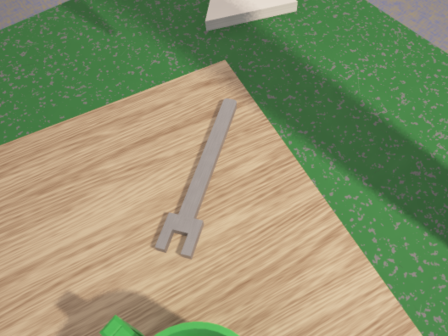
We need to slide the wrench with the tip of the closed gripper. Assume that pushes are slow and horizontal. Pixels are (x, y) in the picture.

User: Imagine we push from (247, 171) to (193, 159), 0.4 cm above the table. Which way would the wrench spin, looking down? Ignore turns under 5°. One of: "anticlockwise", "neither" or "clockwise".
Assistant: anticlockwise
